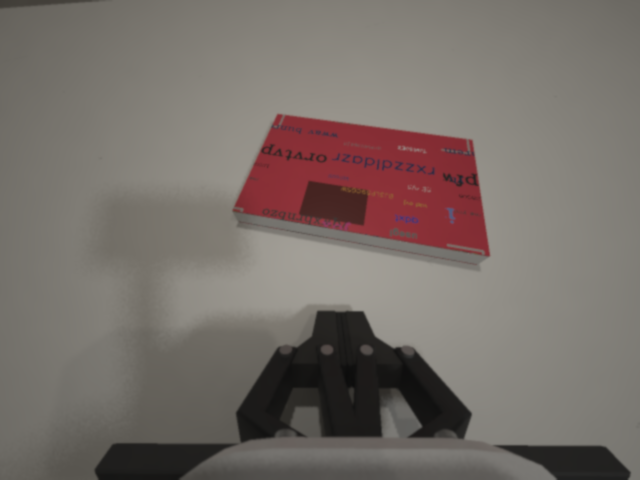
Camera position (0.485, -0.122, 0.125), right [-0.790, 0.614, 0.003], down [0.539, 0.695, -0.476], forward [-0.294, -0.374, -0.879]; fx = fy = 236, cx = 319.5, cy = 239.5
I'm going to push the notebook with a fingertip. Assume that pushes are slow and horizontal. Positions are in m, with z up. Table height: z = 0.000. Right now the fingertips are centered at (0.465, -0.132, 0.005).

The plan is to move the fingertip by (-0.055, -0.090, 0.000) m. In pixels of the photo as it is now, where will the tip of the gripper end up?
(317, 165)

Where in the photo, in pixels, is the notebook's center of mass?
(362, 178)

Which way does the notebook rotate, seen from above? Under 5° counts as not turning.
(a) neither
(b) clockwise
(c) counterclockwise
b

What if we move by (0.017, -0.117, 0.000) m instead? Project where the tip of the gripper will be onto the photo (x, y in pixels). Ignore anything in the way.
(204, 190)
